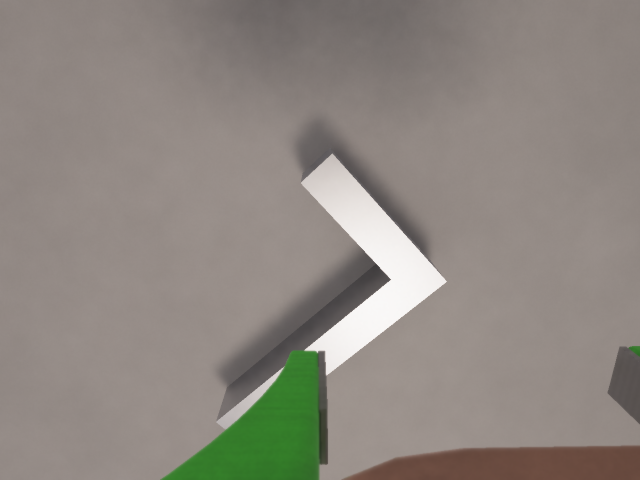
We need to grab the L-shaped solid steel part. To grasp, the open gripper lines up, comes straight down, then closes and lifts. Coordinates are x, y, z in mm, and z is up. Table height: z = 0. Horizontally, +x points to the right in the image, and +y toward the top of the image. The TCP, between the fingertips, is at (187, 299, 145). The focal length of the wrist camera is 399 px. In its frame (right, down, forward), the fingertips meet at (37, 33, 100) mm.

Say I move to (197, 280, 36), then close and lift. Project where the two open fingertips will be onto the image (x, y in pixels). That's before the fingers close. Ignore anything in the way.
(340, 273) and (477, 272)

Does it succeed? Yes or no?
No

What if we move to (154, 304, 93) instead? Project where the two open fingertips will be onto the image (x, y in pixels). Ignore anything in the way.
(233, 274) and (429, 271)

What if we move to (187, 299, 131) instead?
(324, 342) and (576, 338)

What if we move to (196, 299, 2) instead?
(335, 221) and (457, 220)

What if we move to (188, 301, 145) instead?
(329, 366) and (618, 362)
